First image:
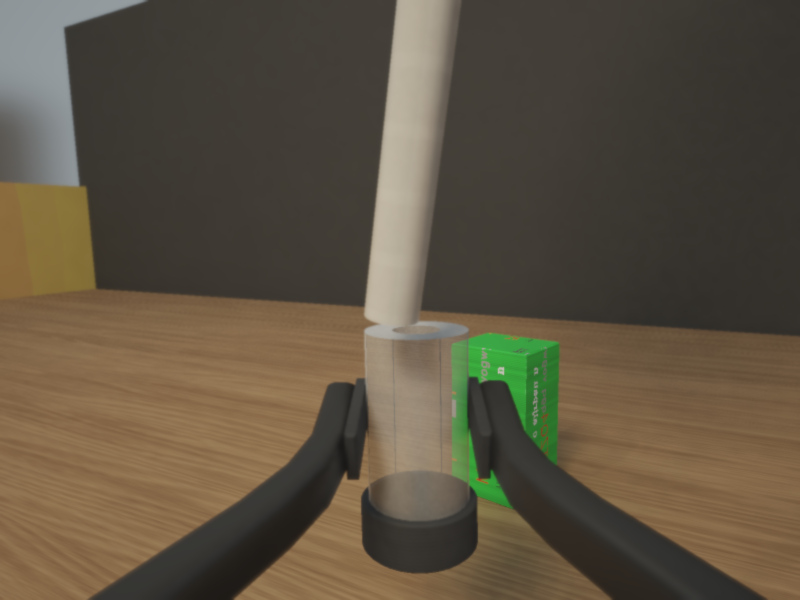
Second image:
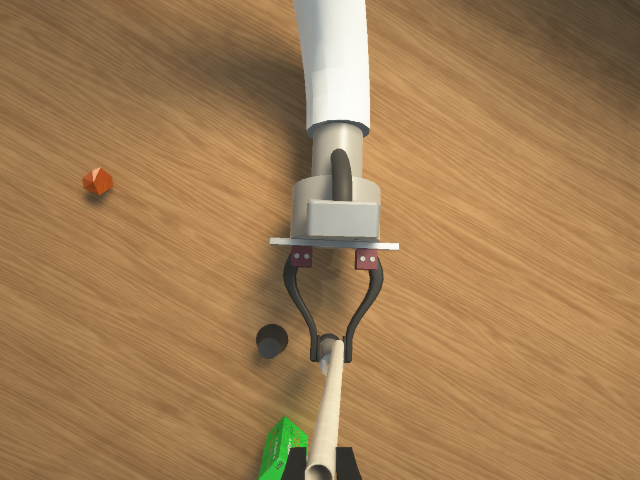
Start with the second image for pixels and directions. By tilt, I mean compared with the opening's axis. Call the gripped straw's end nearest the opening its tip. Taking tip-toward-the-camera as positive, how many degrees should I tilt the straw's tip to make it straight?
10 degrees
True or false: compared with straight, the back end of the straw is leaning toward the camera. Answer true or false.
true
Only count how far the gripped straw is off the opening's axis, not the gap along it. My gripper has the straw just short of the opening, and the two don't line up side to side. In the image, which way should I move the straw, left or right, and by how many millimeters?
Left, 7.8 mm
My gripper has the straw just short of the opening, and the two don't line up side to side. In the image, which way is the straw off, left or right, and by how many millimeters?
Right, 7.8 mm
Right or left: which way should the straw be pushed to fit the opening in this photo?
It should be pushed to the left.
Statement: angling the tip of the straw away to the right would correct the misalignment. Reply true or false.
false
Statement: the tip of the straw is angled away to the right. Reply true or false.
true
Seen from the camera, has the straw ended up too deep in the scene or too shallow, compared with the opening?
Too shallow
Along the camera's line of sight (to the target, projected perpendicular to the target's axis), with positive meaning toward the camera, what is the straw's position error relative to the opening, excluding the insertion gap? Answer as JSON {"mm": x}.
{"mm": 15.8}
